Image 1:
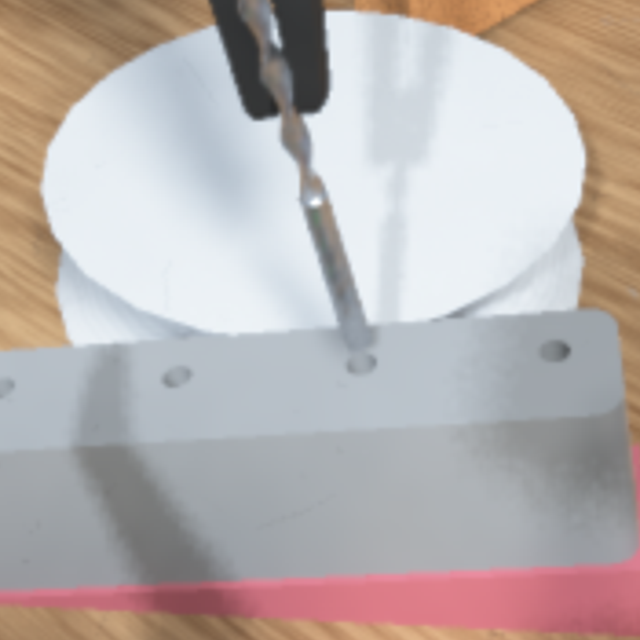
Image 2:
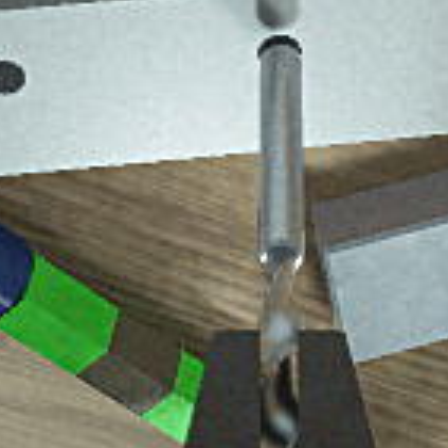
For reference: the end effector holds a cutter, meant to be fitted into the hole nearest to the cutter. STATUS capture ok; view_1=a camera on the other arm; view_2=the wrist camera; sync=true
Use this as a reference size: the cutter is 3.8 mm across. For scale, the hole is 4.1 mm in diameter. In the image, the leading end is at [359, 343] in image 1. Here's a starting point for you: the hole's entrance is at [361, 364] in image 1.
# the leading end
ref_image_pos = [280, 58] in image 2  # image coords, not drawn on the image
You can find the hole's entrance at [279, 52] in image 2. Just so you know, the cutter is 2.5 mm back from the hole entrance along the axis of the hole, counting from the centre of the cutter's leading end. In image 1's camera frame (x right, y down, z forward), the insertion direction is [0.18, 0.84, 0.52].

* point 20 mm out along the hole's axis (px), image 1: [335, 247]
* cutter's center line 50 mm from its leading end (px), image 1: [260, 26]
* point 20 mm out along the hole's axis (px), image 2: [294, 204]
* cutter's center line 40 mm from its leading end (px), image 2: [281, 403]
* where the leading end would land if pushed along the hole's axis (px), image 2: [279, 40]
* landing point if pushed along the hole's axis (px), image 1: [362, 357]

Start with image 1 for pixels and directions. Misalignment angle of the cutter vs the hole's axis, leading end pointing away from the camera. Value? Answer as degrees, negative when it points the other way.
-1

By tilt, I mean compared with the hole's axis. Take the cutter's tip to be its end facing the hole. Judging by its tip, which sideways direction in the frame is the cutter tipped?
Right

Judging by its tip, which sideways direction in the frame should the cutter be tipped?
Left

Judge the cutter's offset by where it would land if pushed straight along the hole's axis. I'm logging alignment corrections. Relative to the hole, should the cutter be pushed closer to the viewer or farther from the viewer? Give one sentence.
It should be pushed closer to the viewer.

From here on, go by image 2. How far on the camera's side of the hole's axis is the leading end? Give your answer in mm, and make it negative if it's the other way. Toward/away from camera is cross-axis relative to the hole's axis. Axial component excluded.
1.3

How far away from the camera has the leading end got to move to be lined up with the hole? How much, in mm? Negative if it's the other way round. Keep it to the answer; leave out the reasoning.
1.3
